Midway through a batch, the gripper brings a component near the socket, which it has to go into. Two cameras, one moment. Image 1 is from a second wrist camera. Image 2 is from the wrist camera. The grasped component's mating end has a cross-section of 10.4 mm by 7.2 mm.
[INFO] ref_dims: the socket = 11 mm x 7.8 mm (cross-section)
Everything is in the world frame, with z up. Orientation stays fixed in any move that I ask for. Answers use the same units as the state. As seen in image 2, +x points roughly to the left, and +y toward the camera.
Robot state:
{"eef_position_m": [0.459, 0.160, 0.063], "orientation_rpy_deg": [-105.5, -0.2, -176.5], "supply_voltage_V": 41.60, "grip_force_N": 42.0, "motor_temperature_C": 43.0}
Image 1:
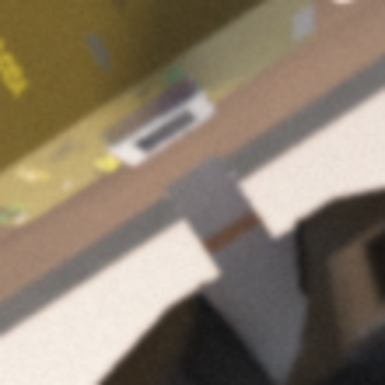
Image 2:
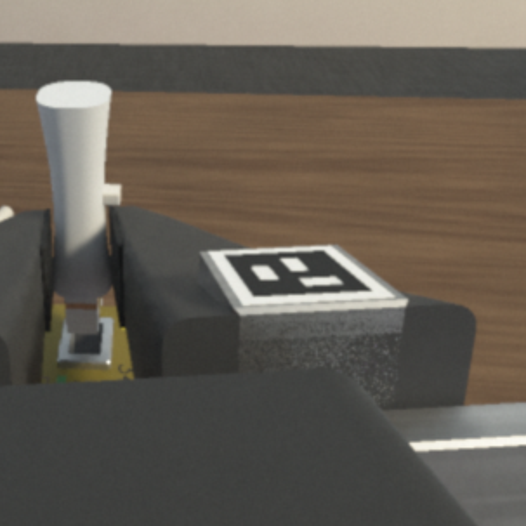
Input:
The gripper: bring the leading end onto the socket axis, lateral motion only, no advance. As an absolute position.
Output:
[0.459, 0.160, 0.063]
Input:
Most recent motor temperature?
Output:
43.0 C
